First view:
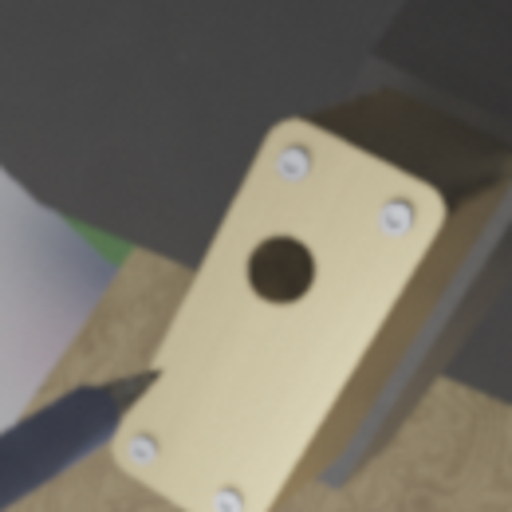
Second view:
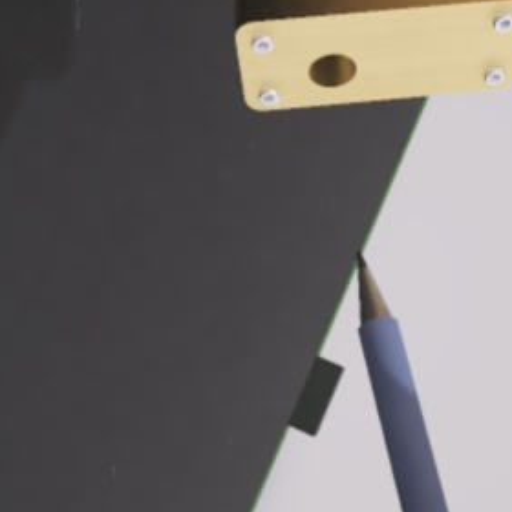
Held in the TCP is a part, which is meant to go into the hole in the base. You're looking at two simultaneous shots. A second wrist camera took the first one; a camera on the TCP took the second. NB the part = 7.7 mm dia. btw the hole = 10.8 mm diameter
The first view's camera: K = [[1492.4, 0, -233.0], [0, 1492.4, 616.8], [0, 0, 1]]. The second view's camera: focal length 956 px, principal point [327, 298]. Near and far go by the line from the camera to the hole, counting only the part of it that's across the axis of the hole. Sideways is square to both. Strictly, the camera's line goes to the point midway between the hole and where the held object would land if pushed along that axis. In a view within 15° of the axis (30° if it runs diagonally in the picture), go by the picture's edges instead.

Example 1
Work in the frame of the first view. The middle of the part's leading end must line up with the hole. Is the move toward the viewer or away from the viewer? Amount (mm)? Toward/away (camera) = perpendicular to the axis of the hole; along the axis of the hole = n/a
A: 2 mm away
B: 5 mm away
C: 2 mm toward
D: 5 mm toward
A
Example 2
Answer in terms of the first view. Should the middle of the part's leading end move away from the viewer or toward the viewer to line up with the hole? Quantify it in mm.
2 mm away
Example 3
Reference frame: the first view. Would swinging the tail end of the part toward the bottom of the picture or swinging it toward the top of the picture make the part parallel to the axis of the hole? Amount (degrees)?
1.2° up
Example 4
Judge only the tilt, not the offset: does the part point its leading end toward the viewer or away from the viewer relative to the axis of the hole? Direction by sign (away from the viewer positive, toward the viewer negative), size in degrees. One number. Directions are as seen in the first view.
-6.6
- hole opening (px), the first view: [280, 270]
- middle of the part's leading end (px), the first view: [161, 371]
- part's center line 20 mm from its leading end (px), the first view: [75, 425]
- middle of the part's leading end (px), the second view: [358, 251]
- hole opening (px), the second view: [332, 71]
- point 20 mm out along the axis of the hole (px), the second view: [341, 142]
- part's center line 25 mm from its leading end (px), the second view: [388, 369]
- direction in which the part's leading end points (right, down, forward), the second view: [-0.20, -0.87, 0.44]
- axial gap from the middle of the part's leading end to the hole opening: 50 mm
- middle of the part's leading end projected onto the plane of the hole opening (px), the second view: [333, 57]
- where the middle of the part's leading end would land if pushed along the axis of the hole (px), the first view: [305, 286]
